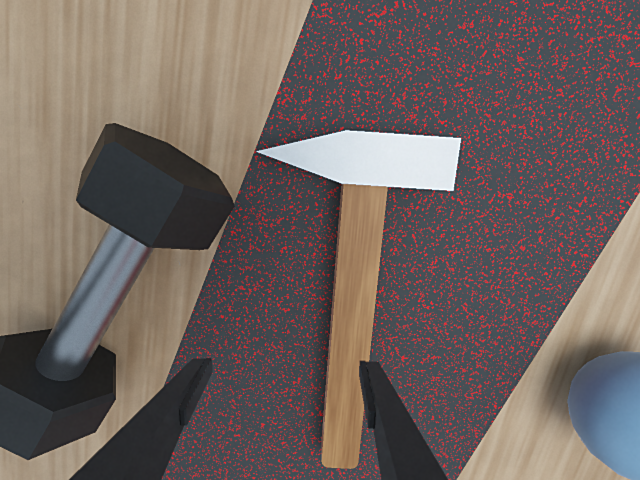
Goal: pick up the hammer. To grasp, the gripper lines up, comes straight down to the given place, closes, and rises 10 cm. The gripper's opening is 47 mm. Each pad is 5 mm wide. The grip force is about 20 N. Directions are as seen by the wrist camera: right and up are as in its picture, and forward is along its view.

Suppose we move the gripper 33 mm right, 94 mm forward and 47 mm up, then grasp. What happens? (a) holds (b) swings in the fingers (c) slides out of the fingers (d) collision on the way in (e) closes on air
a

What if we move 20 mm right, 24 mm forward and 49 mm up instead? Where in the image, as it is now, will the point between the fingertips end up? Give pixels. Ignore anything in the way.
[342, 217]

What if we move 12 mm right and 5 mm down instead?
[324, 382]

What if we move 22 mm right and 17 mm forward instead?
[350, 350]

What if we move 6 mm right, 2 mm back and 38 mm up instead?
[304, 248]

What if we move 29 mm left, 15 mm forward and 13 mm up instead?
[210, 314]

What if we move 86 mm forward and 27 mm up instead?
[299, 264]

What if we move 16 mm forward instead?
[289, 351]
